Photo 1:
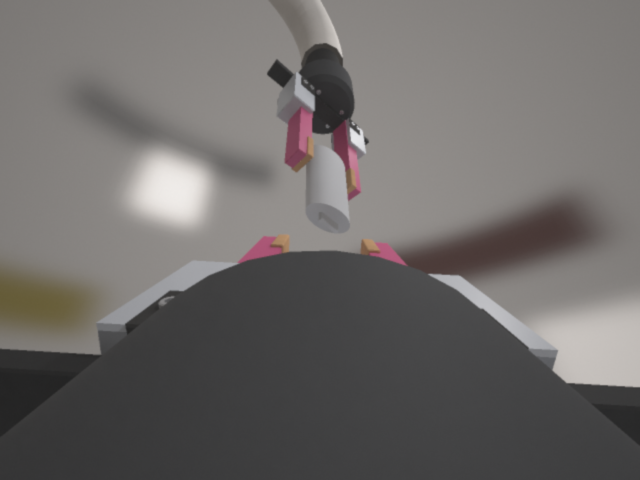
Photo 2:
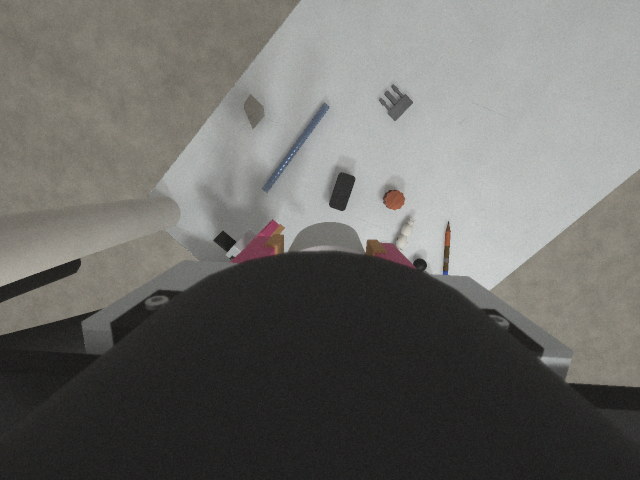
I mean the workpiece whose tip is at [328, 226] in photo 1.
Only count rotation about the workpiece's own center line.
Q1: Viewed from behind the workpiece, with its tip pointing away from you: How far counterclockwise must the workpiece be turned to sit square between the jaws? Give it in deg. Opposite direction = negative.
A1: -10
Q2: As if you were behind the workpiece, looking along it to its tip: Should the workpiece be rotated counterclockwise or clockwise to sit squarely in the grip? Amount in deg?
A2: 10° clockwise
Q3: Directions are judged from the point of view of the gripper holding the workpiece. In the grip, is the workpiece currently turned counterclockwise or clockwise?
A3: Counterclockwise
